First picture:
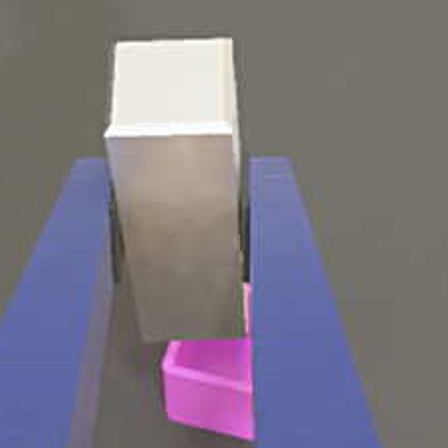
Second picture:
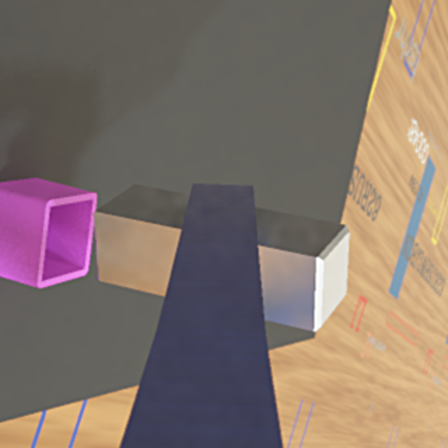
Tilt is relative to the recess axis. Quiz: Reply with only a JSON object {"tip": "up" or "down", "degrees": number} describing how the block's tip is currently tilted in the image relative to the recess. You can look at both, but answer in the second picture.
{"tip": "down", "degrees": 3}
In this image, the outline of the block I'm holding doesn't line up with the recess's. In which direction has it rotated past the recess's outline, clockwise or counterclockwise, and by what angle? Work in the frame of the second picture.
Counterclockwise, 16°.
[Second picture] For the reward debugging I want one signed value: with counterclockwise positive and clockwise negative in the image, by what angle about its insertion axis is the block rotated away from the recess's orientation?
16°
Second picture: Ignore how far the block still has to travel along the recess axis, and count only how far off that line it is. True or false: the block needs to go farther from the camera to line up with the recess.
True
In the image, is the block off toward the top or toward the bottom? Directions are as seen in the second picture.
Top
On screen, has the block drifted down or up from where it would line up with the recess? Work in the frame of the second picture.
Up
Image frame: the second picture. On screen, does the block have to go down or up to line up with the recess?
Down
